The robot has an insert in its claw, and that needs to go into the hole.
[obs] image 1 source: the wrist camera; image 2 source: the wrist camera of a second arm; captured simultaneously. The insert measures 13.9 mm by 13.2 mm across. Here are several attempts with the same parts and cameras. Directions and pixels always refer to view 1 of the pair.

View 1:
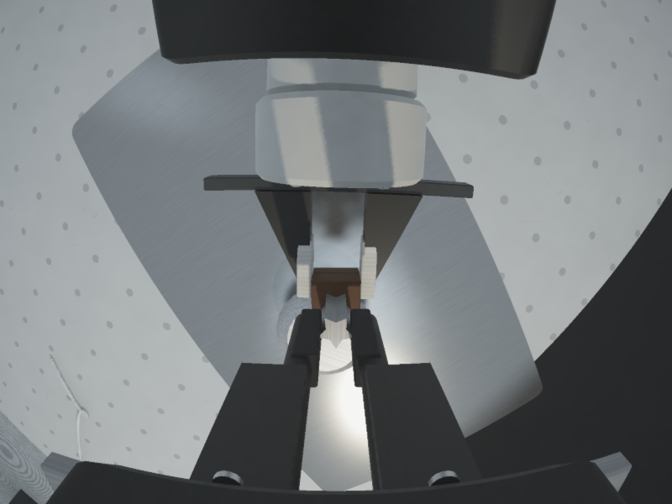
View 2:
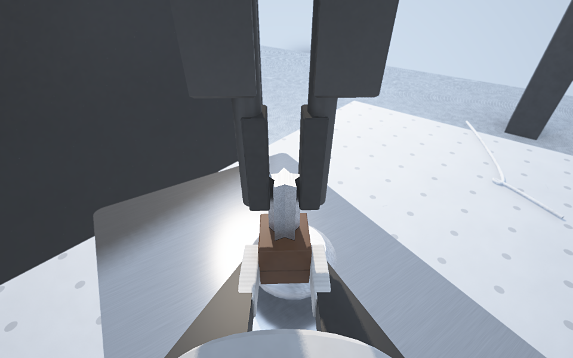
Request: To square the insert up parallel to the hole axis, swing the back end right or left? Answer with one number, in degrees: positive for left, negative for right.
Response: 0.0
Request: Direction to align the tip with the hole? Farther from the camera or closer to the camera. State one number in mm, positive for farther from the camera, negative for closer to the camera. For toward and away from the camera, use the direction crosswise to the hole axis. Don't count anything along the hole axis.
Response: 0
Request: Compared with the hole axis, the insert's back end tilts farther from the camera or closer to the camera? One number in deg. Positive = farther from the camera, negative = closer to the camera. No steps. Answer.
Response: 0.0
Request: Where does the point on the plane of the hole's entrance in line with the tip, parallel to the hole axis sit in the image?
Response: (335, 305)
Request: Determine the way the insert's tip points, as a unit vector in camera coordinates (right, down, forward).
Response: [0.00, -0.22, 0.98]

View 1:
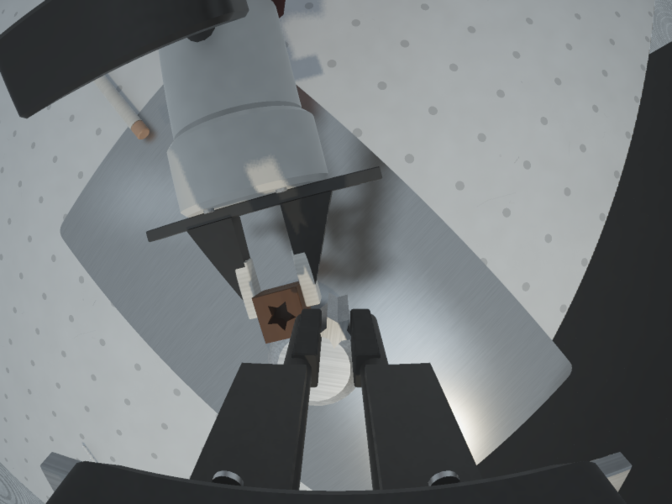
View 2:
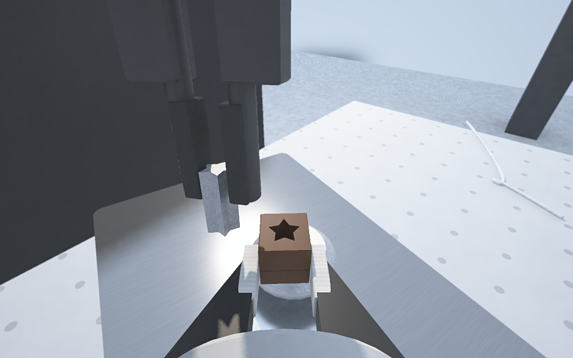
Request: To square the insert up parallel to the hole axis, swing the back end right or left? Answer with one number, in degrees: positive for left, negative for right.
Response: 2.9
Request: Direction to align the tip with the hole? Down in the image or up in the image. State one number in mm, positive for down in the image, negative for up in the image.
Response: 6
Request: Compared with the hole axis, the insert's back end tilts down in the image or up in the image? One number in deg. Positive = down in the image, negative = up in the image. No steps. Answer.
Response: 9.4
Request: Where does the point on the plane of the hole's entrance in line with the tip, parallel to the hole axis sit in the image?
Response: (336, 304)
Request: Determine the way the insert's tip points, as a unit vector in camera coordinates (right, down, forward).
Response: [0.00, -0.22, 0.98]

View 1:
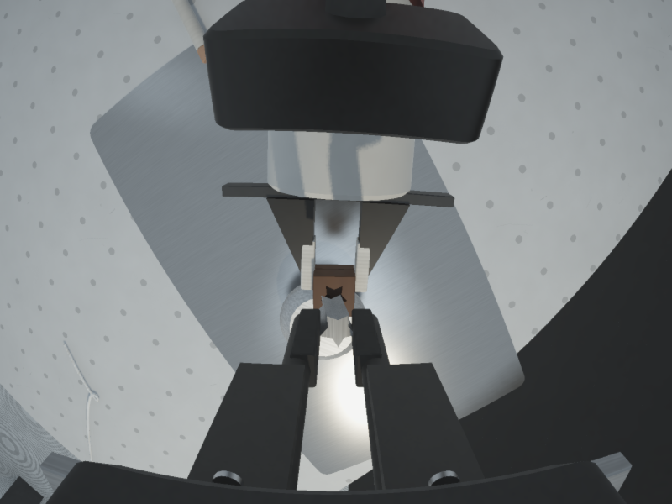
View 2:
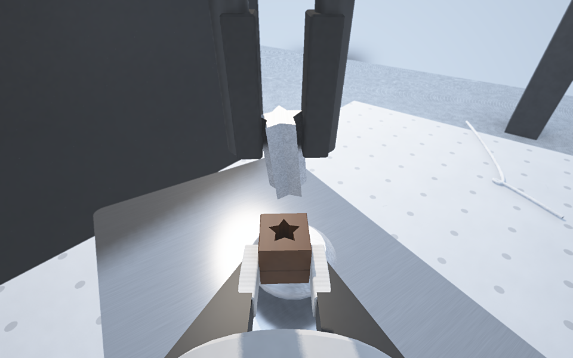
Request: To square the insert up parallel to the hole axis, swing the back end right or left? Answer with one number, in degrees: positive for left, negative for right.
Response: 6.1
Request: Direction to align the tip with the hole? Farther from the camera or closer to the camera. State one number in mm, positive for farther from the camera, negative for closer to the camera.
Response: 6
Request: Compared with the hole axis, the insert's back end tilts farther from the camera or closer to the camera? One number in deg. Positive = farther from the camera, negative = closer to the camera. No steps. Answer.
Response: -5.1
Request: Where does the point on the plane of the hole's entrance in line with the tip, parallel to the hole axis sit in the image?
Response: (331, 286)
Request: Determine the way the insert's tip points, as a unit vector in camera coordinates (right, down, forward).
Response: [-0.11, -0.16, 0.98]

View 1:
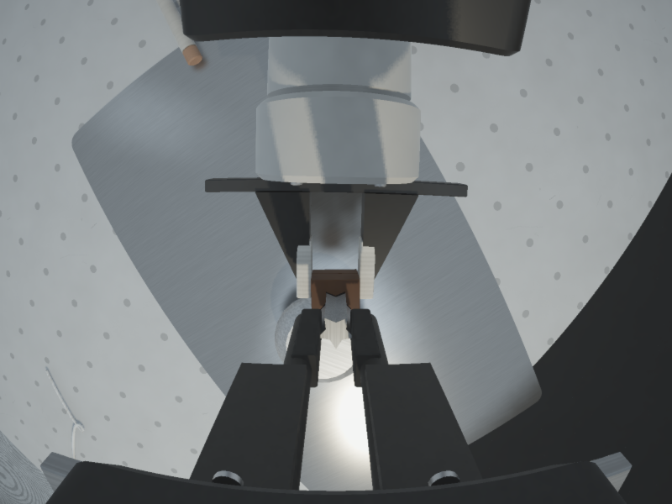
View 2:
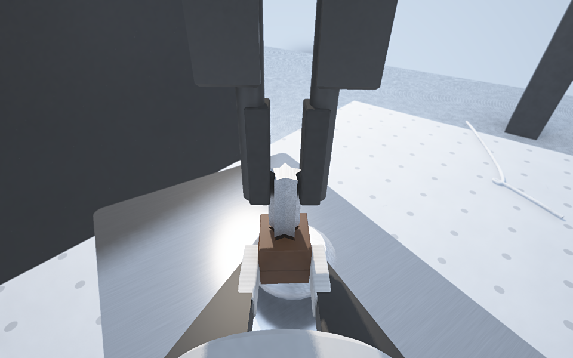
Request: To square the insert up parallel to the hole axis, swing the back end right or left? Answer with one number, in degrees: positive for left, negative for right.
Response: -1.3
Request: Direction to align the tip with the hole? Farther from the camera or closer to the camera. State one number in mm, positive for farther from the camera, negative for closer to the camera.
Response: 0
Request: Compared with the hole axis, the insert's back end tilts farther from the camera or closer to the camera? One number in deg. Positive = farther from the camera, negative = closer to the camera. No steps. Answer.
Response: 3.3
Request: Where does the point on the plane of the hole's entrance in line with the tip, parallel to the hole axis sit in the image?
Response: (335, 304)
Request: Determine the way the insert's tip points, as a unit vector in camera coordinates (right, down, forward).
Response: [0.00, -0.22, 0.98]

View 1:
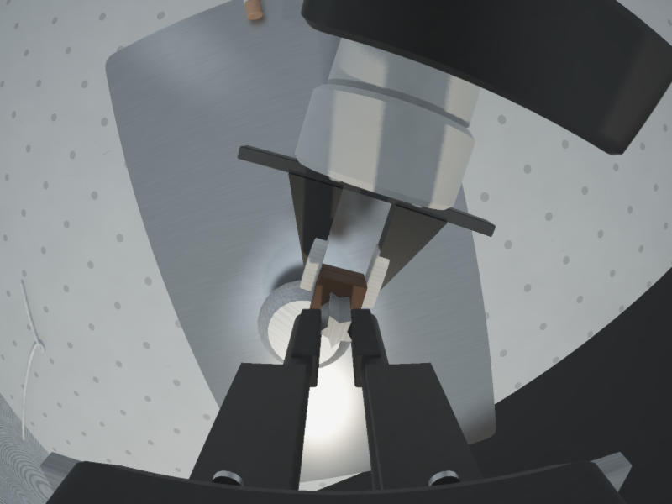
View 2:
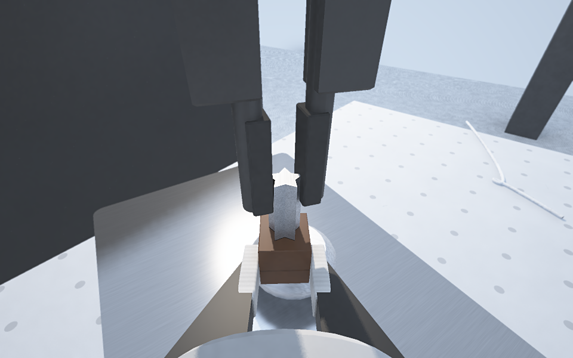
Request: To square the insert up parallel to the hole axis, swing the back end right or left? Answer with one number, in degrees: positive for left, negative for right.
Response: -0.4
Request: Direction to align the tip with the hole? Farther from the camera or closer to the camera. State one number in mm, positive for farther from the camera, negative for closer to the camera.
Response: 0
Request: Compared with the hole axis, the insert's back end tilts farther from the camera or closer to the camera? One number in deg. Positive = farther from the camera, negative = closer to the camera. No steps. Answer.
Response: -0.1
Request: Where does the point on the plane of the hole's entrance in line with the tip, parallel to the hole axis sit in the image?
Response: (336, 305)
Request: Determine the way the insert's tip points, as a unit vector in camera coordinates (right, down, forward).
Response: [0.01, -0.22, 0.98]

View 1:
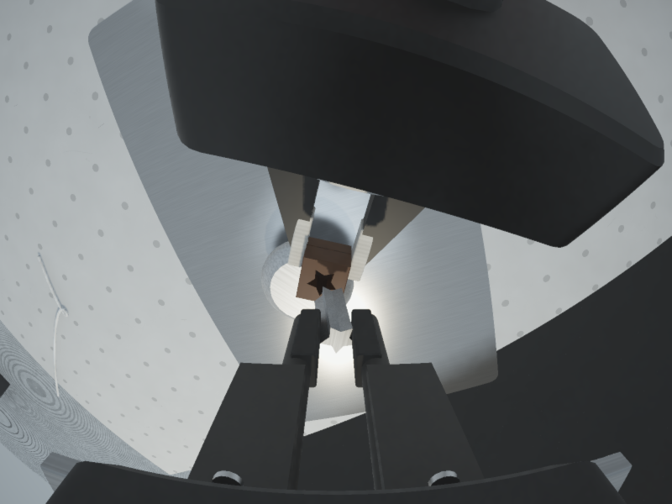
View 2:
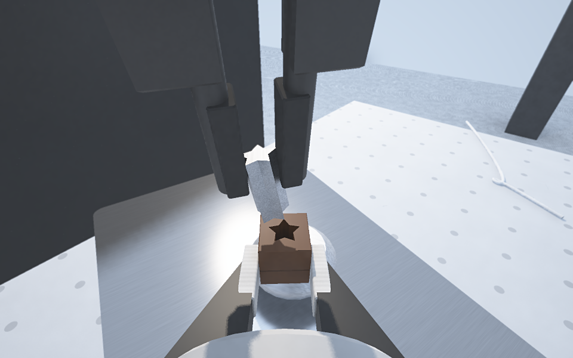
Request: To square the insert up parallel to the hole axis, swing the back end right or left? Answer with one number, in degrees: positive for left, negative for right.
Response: 10.5
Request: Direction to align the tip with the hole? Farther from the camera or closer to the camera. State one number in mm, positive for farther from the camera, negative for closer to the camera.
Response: -1
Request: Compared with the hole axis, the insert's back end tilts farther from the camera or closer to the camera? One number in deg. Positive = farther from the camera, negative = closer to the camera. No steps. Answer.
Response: 0.5
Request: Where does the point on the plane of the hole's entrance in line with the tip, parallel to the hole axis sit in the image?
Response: (331, 285)
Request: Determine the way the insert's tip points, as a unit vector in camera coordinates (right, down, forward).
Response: [-0.13, -0.46, 0.88]
